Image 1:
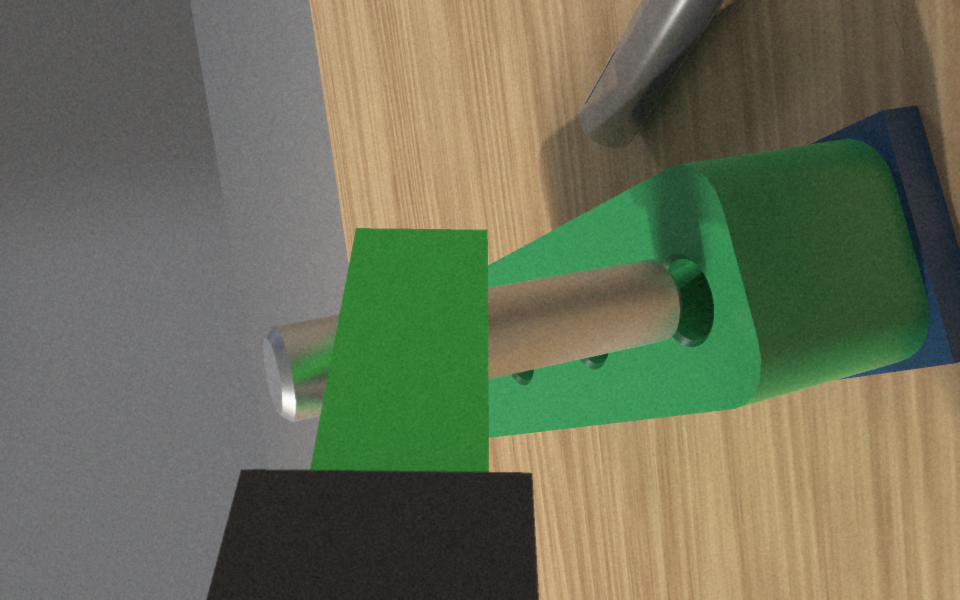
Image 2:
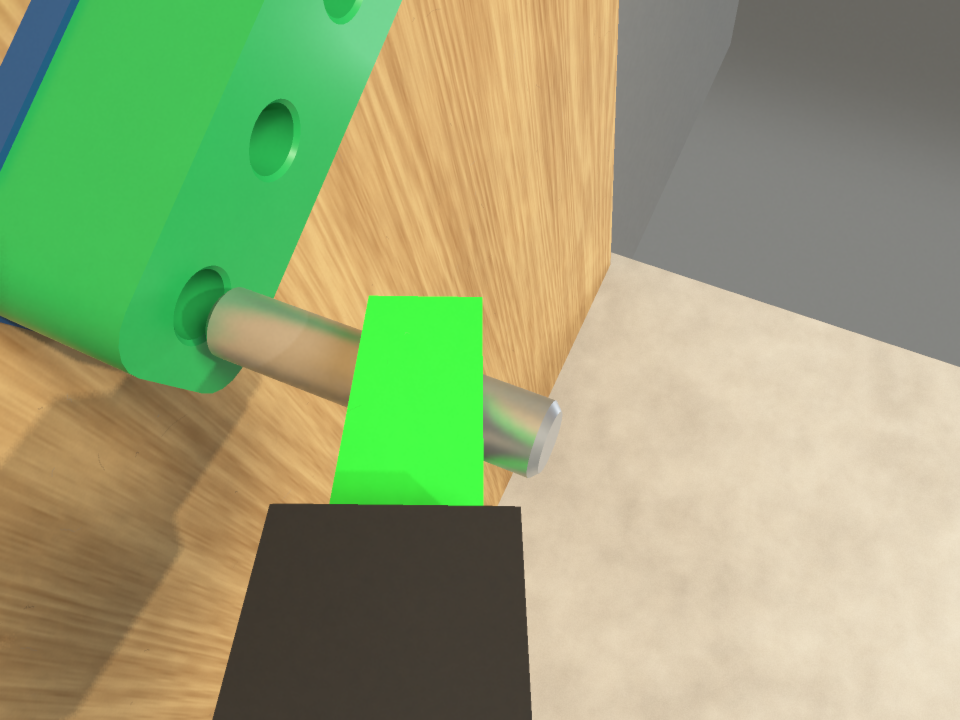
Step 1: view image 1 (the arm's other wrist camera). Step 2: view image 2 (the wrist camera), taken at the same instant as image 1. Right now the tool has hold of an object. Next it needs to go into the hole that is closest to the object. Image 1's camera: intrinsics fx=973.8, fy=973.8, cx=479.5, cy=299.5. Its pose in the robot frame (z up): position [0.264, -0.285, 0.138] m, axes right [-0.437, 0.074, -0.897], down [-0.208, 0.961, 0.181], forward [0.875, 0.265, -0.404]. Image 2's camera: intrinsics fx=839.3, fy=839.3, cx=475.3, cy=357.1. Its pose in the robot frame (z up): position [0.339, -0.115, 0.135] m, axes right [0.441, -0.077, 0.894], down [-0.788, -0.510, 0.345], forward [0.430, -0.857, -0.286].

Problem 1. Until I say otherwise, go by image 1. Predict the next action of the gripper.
Move the object 1.1 mm toward the bottom of the picture and 0.8 mm further from the camera. Then slide it straight in.
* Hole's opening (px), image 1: (683, 300)
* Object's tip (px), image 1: (662, 298)
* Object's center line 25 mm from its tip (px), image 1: (527, 325)
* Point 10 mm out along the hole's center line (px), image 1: (633, 311)
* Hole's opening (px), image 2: (203, 306)
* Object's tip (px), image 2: (224, 320)
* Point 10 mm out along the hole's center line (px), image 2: (247, 324)
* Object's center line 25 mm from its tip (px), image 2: (341, 363)
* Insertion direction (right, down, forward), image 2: [-0.89, -0.35, 0.29]
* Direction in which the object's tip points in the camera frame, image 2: [-0.91, -0.32, 0.27]
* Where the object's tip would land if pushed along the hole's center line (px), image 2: (204, 311)
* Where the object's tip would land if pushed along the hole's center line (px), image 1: (684, 293)
